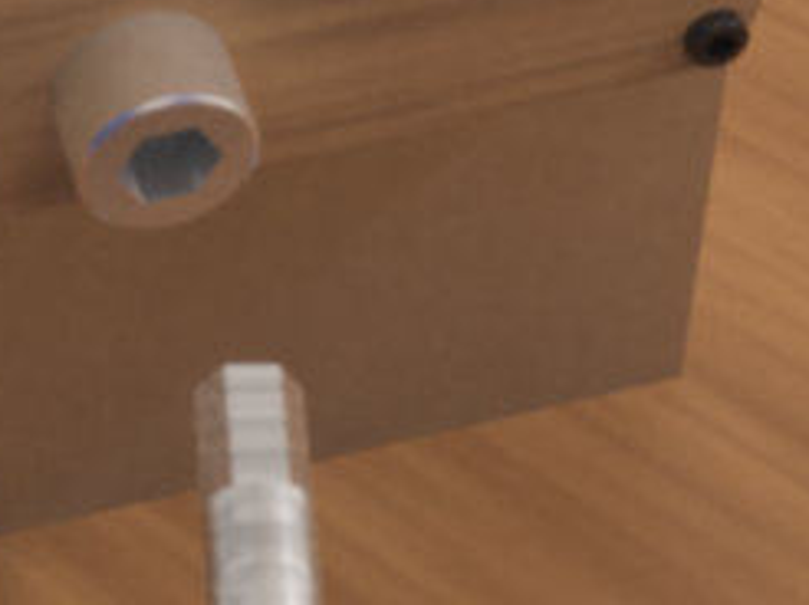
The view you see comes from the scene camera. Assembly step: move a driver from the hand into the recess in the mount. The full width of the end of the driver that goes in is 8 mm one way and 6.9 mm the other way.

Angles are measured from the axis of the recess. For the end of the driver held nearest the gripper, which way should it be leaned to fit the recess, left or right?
right
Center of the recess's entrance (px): [170, 165]
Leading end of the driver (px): [247, 384]
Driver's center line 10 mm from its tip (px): [257, 510]
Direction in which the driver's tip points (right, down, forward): [-0.04, -0.71, 0.70]
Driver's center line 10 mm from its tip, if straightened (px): [288, 496]
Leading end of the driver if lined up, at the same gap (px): [249, 385]
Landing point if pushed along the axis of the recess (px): [168, 165]
